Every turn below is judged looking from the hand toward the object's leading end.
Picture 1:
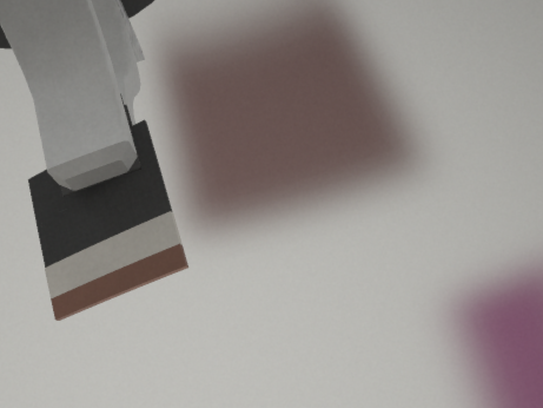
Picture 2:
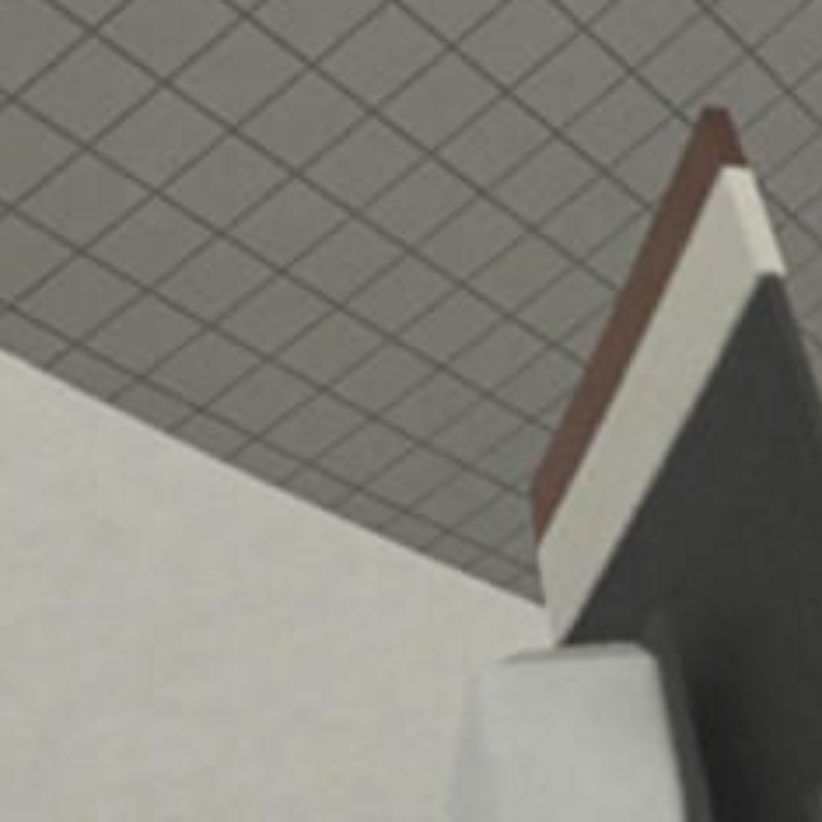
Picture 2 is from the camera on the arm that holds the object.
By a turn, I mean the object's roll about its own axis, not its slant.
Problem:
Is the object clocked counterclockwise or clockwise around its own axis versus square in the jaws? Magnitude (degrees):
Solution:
12° clockwise
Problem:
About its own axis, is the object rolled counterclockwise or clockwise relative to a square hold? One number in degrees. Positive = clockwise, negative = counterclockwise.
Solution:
+12
